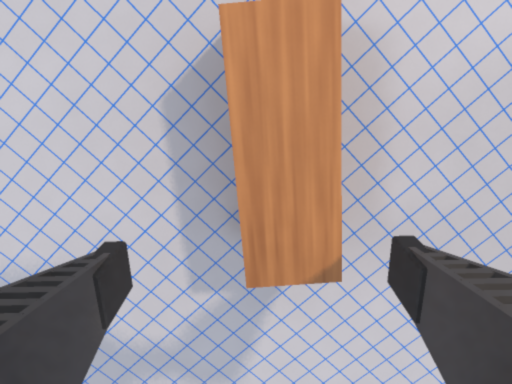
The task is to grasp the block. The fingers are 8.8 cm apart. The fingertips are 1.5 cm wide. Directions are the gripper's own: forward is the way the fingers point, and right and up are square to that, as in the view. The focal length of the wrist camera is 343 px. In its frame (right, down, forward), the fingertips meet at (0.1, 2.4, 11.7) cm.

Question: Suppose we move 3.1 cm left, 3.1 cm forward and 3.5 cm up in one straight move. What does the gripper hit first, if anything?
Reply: The block

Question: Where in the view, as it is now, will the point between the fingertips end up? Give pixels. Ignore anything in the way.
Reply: (179, 146)
